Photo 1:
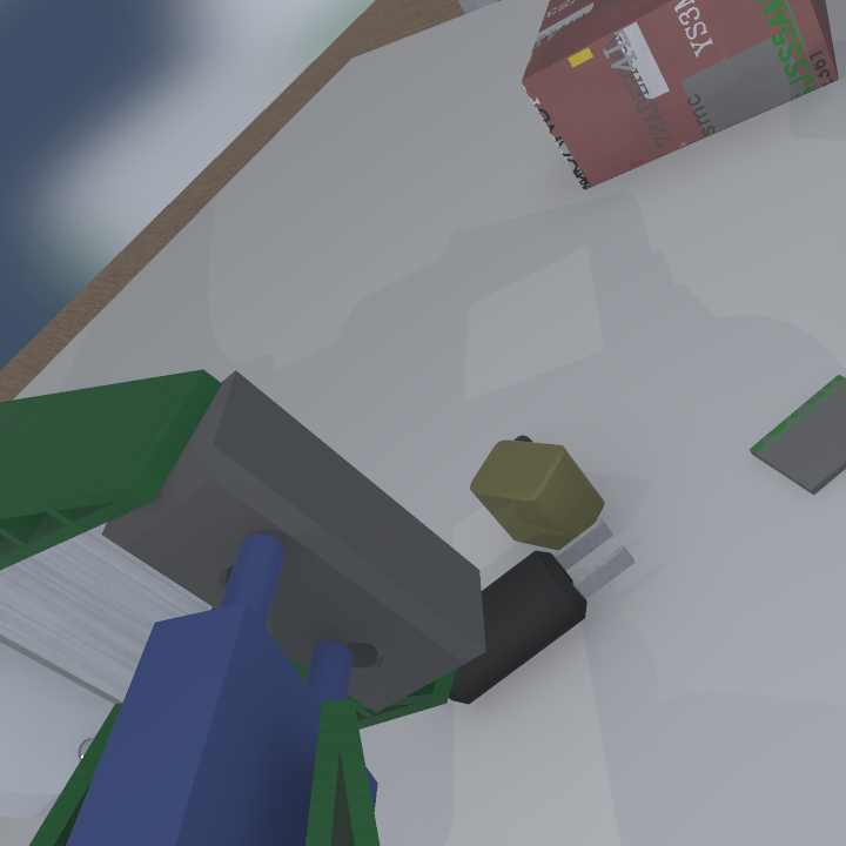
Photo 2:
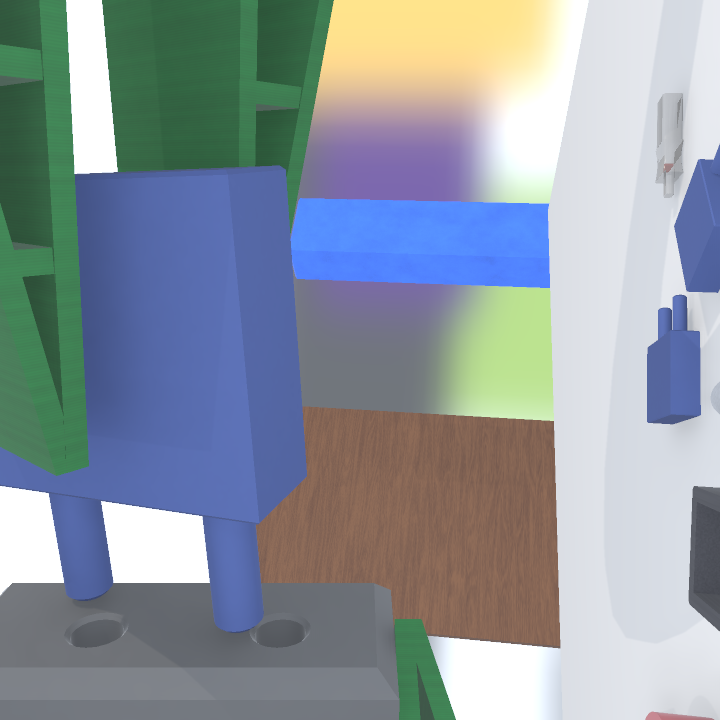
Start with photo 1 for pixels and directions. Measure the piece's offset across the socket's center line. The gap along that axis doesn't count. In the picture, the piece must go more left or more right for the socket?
More right

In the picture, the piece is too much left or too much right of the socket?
Too much left

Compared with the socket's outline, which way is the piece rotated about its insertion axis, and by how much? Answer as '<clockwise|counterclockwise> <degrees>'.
clockwise 21

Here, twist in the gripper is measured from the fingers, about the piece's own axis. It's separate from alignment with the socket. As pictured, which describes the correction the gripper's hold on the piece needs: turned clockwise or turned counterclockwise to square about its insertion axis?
It needs to be turned clockwise.

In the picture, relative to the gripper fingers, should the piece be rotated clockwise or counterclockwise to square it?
It should be rotated clockwise.

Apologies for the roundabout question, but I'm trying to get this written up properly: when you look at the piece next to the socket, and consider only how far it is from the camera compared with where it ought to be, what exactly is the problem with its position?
It's too close to the camera

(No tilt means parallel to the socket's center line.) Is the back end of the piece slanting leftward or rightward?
It slants leftward.
